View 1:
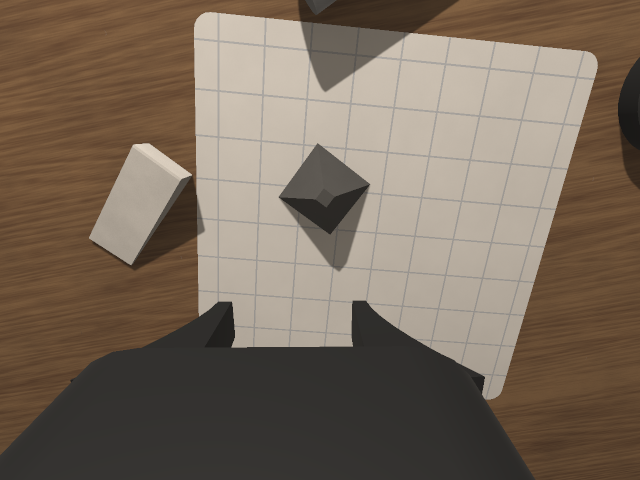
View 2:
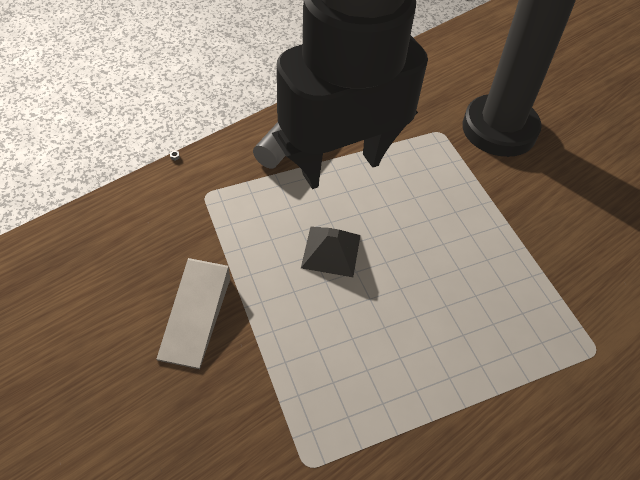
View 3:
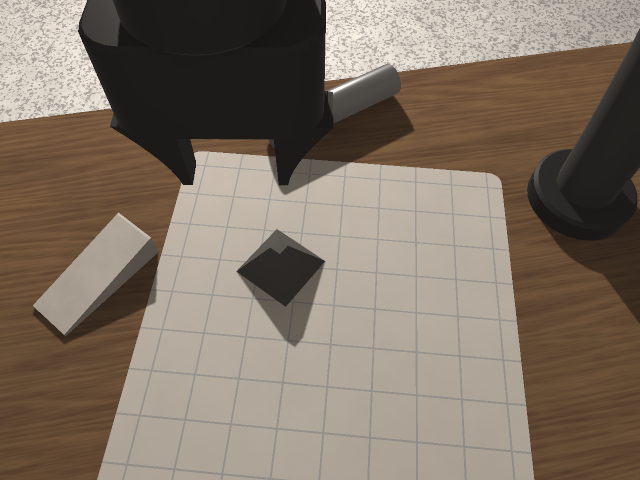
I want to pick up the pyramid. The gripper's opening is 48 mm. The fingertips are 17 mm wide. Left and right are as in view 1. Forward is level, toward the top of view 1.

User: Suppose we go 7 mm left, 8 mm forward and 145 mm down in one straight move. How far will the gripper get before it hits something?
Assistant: About 130 mm
